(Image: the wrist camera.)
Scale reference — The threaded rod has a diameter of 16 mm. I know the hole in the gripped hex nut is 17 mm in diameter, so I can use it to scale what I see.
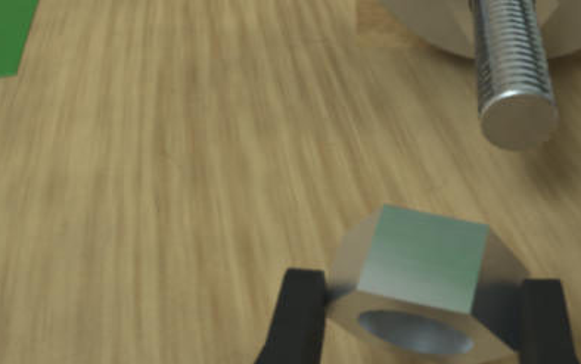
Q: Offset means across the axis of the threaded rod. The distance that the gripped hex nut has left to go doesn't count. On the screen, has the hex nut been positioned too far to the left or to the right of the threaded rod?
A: It has been positioned too far to the left.

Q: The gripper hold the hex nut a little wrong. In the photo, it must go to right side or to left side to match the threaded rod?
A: Right side

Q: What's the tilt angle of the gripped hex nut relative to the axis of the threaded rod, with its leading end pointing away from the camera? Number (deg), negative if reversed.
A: -13

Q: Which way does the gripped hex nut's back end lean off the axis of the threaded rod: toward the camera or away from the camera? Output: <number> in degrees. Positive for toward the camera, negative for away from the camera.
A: -13

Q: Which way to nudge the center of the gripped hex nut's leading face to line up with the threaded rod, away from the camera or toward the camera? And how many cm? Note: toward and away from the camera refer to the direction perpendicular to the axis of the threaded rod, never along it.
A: 0.28 cm away

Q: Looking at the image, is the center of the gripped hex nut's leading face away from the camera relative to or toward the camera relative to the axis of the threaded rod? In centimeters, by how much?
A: 0.28 cm toward

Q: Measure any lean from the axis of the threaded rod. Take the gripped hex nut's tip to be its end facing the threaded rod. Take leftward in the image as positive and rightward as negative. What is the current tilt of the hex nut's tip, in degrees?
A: -13°

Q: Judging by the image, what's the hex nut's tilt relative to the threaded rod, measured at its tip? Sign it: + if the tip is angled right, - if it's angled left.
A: 13°

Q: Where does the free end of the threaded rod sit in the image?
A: (518, 123)

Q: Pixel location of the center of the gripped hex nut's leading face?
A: (435, 253)

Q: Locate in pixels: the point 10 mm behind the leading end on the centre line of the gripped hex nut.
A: (420, 311)

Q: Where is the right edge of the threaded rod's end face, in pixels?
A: (555, 120)

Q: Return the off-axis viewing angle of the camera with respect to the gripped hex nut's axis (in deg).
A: 65

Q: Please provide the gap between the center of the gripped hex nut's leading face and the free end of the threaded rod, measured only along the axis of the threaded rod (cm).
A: 3.39

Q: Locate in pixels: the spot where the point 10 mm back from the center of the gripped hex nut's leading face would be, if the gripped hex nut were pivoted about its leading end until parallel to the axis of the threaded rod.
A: (434, 305)

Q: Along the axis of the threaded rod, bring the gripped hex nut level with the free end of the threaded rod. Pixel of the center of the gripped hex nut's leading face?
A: (438, 116)

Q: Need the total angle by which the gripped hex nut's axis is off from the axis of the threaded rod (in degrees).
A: 18
